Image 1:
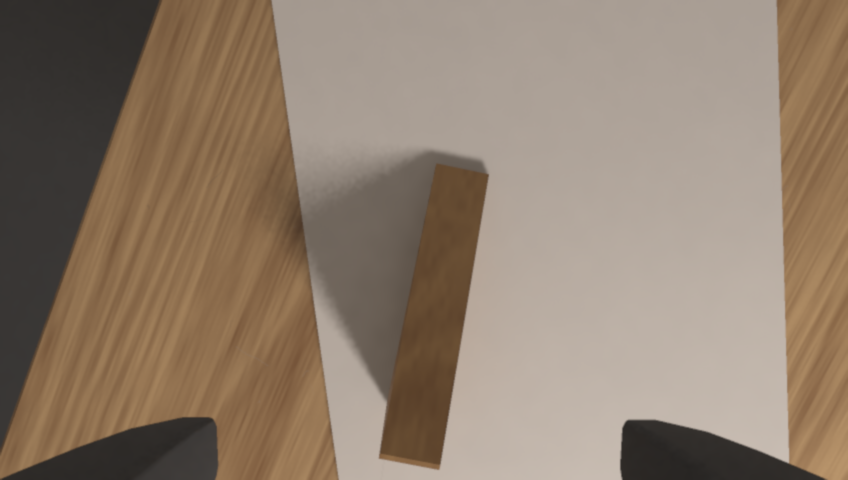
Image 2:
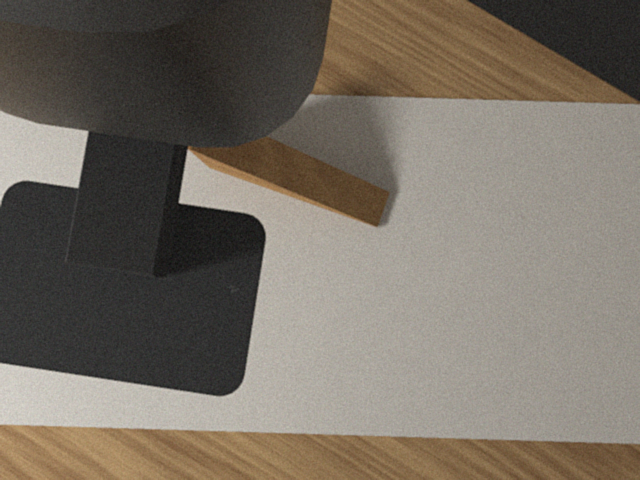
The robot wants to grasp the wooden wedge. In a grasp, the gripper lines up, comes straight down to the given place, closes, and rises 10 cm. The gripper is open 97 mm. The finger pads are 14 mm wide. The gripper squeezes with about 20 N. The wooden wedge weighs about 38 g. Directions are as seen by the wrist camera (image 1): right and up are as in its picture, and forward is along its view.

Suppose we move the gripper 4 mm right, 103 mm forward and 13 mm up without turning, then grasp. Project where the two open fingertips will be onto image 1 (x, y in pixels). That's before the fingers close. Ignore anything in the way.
(315, 325) and (545, 327)

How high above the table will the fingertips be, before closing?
8 mm

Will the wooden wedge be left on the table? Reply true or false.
false

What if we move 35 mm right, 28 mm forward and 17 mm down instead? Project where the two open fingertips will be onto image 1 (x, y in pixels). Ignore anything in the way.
(373, 468) and (708, 470)

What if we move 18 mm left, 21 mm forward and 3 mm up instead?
(179, 408) and (529, 410)

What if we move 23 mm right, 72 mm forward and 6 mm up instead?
(352, 357) and (617, 359)
